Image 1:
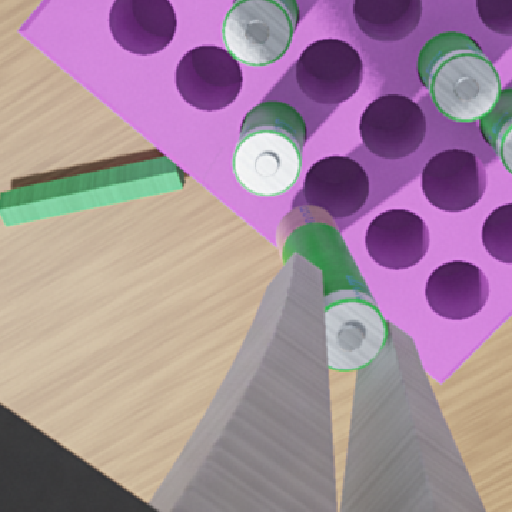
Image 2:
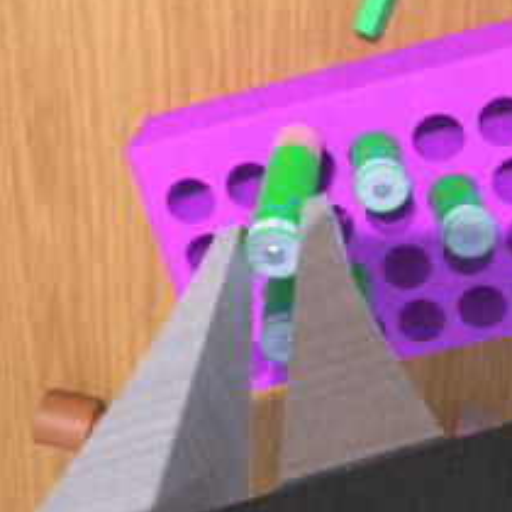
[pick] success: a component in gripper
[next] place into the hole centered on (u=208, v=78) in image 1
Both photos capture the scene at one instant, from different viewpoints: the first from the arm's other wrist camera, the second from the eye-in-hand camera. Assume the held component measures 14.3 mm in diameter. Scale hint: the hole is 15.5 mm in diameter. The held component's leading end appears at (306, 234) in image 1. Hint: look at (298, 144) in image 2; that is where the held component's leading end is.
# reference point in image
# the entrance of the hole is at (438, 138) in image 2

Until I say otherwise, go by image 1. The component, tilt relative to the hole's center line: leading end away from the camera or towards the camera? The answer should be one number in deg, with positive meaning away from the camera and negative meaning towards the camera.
+3
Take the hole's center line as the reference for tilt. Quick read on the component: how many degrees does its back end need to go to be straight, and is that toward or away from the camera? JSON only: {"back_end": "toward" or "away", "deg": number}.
{"back_end": "away", "deg": 3}
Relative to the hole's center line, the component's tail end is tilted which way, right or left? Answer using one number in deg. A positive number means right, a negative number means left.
+10
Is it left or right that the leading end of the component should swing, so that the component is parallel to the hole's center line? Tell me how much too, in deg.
right, 10°
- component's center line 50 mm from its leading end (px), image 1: (348, 336)
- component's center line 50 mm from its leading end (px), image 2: (274, 253)
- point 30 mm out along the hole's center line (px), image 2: (458, 180)
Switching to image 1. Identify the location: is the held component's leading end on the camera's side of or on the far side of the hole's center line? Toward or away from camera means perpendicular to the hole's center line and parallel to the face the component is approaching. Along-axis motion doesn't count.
far side
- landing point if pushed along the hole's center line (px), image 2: (298, 137)
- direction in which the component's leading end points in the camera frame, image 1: [-0.17, -0.21, 0.96]
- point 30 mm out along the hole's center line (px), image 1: (190, 110)
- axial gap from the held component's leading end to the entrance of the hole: 6 mm
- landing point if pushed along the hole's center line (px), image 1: (306, 224)
